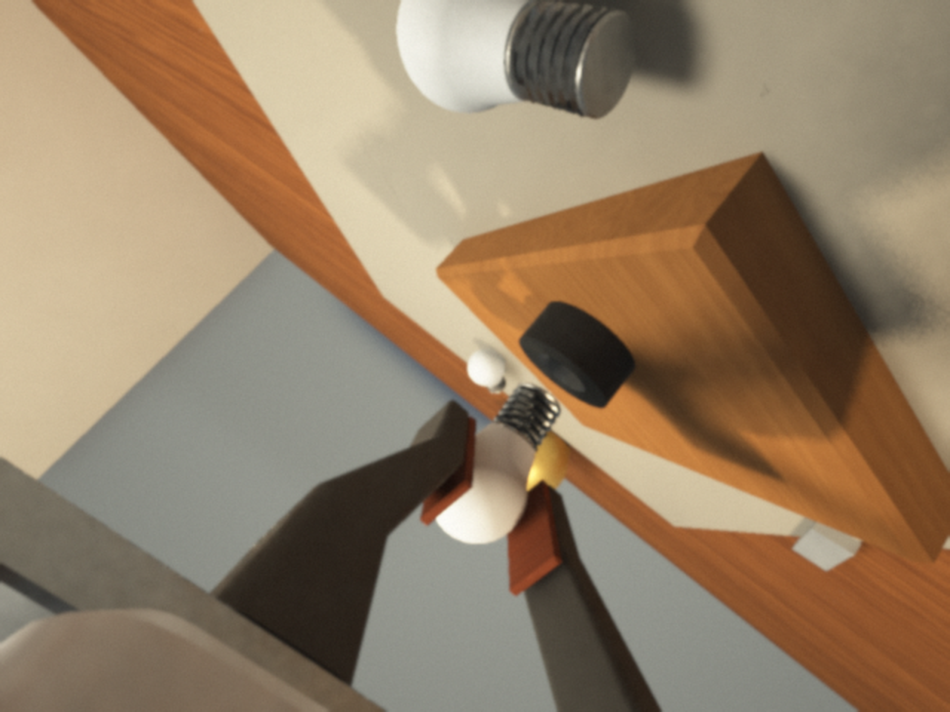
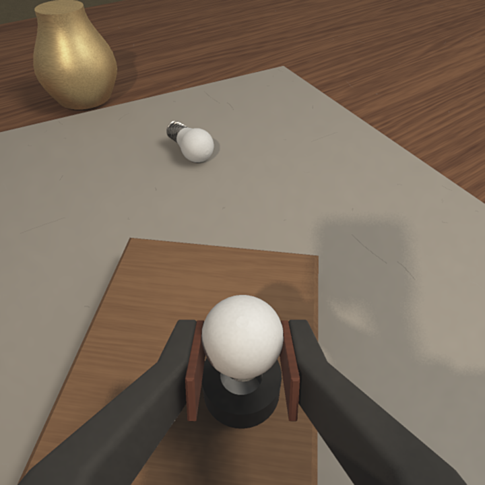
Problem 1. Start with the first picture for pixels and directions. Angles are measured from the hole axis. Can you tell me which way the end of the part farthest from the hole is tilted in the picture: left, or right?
Right

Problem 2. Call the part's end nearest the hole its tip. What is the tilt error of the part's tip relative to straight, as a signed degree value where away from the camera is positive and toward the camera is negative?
+13°

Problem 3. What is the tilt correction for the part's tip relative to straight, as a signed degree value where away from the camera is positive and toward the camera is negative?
-13°

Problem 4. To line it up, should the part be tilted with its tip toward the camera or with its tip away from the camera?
Tilt it 13° with its tip toward the camera.
